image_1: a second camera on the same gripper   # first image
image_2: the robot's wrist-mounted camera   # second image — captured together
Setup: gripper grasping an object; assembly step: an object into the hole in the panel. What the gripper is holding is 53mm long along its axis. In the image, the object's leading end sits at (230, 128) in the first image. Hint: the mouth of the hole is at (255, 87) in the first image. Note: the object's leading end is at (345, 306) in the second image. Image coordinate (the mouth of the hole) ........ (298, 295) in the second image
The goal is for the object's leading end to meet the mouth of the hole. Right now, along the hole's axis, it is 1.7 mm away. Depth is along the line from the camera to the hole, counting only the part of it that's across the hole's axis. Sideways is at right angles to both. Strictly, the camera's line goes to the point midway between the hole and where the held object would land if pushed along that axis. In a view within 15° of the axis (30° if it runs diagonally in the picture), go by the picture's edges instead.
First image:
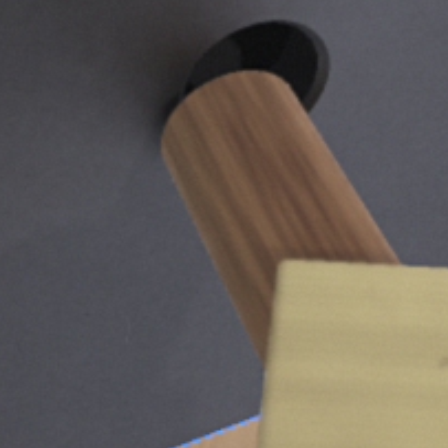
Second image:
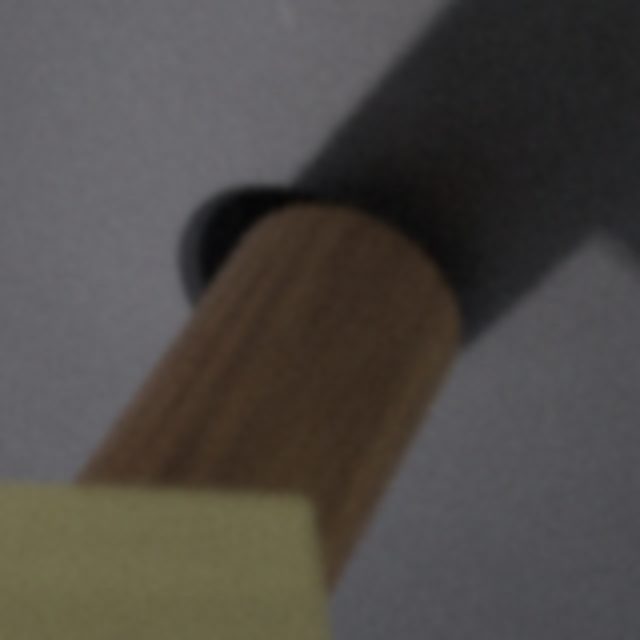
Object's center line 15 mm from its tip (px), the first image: (301, 257)
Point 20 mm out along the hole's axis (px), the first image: (358, 254)
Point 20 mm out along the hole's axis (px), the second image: (127, 557)
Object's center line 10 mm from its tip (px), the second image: (268, 431)
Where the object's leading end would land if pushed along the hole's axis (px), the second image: (357, 286)
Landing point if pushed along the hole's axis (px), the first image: (222, 115)
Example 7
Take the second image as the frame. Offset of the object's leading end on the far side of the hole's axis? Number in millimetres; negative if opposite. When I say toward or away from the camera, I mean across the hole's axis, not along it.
-2.9
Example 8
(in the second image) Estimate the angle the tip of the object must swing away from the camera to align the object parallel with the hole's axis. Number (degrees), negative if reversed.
-1
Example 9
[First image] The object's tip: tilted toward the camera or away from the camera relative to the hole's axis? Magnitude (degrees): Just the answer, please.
Toward, 1°
